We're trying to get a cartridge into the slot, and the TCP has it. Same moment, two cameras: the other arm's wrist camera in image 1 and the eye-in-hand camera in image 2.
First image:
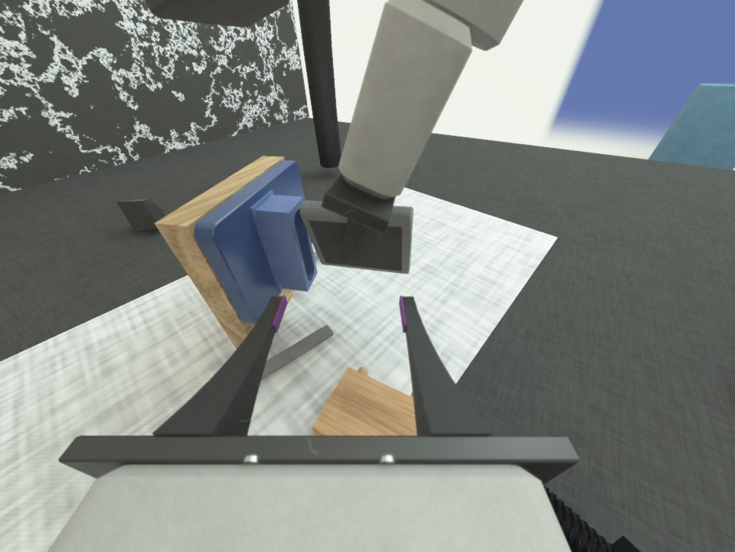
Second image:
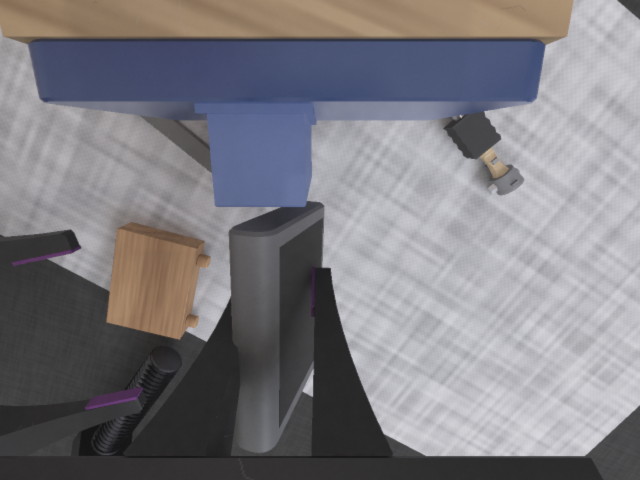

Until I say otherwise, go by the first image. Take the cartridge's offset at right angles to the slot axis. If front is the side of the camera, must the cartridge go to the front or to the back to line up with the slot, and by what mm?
To the back, 1.7 mm.

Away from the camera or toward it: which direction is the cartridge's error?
Toward the camera.

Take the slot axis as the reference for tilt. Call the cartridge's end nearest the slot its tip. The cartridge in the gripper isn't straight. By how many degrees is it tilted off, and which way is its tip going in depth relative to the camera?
2°, tip away from the camera

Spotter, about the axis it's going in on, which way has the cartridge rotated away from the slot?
Counterclockwise

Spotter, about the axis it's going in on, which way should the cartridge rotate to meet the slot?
Clockwise

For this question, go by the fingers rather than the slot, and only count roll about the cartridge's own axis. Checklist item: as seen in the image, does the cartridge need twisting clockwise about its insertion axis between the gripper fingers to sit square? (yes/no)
Yes

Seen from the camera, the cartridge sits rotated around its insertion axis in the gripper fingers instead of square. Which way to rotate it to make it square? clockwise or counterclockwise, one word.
clockwise
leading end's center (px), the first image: (314, 235)
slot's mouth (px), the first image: (305, 247)
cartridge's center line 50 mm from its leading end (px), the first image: (384, 242)
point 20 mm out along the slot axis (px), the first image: (332, 250)
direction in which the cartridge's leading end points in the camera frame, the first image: [-0.97, -0.11, 0.20]
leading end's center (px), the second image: (286, 212)
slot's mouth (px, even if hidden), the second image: (276, 188)
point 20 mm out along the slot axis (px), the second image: (278, 244)
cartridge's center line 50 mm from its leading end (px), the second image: (285, 349)
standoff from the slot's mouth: 6.7 mm
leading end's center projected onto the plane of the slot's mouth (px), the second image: (285, 192)
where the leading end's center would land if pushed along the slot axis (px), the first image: (305, 235)

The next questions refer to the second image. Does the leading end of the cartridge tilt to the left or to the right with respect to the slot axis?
right

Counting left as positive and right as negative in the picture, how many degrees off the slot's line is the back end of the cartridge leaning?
2°
